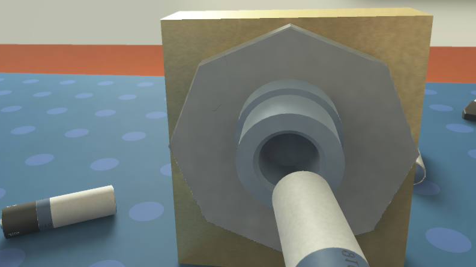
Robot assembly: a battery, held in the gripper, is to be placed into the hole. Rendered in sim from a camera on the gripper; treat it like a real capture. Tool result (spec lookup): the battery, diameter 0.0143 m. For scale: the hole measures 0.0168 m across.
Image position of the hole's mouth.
[289, 164]
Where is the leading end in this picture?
[301, 197]
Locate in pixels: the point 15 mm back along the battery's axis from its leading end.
[314, 234]
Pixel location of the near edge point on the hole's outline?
[287, 135]
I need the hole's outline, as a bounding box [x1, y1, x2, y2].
[258, 135, 320, 191]
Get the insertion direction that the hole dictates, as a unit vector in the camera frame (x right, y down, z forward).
[0.15, -0.29, 0.94]
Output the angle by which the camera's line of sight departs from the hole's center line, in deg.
26
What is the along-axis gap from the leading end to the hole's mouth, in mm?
13
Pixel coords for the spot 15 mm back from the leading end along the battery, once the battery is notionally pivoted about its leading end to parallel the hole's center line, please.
[304, 235]
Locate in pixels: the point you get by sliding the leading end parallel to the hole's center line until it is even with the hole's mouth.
[299, 171]
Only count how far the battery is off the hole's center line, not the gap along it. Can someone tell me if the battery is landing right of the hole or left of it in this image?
It's landing right of it.
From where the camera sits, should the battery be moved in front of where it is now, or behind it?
in front
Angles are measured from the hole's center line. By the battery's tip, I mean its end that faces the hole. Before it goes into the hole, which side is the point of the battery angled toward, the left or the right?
It's angled toward the left.
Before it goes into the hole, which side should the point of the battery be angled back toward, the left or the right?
It should be angled back toward the right.
